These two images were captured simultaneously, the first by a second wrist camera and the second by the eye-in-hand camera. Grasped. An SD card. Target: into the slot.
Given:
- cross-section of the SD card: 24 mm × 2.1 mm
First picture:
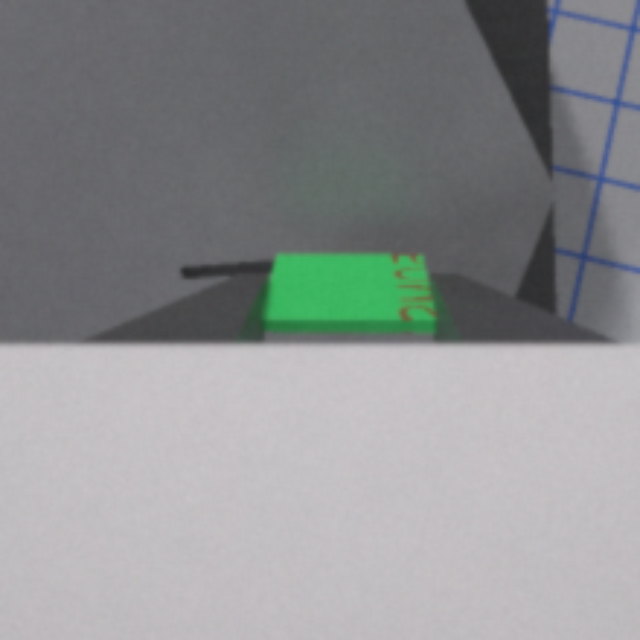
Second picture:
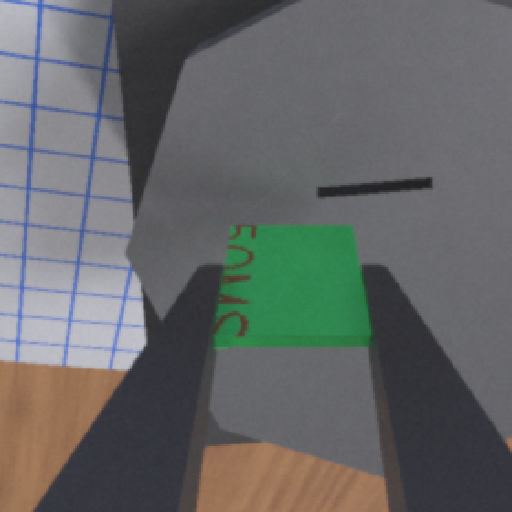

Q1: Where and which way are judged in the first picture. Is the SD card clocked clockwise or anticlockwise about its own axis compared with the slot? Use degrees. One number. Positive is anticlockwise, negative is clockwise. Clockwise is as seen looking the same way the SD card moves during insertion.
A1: -5
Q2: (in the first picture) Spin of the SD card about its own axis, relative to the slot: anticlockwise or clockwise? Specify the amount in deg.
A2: clockwise, 5°
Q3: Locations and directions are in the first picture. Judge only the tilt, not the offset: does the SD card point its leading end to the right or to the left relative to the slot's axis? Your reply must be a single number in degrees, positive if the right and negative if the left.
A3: 1
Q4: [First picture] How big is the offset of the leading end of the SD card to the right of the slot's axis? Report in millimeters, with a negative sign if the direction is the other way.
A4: 17
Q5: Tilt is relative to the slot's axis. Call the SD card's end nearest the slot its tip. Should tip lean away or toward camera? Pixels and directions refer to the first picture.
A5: toward
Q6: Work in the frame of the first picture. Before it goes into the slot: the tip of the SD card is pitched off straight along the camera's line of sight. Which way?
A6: Away from the lens
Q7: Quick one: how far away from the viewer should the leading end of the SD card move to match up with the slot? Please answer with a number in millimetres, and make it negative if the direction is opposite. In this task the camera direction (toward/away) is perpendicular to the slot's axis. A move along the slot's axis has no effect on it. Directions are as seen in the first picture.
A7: 7
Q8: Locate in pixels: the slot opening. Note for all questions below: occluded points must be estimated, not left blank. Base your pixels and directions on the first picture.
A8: [250, 268]
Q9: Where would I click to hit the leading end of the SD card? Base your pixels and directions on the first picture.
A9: [349, 260]
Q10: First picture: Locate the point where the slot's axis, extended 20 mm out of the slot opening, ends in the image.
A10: [238, 319]
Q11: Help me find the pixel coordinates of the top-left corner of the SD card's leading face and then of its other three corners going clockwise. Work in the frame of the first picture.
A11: [277, 254], [422, 254], [421, 266], [277, 266]
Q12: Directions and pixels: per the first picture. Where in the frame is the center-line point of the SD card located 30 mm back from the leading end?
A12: [348, 320]
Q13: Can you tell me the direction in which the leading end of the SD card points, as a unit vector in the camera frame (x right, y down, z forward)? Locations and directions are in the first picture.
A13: [0.00, -0.20, 0.98]
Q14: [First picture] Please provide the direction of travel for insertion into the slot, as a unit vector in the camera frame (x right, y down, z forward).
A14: [0.00, -0.32, 0.95]
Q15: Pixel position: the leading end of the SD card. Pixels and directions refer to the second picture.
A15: [292, 229]
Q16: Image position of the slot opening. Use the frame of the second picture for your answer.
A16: [374, 187]
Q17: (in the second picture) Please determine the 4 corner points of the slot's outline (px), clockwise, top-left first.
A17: [316, 187], [432, 177], [433, 188], [317, 198]
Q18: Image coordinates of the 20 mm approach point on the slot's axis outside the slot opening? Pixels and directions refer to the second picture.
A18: [388, 228]
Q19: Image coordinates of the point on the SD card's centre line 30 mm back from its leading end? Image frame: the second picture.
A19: [292, 333]
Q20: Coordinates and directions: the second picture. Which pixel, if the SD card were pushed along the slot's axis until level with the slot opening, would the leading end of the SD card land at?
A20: [291, 211]
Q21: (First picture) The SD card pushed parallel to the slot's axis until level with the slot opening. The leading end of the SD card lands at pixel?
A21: [349, 241]
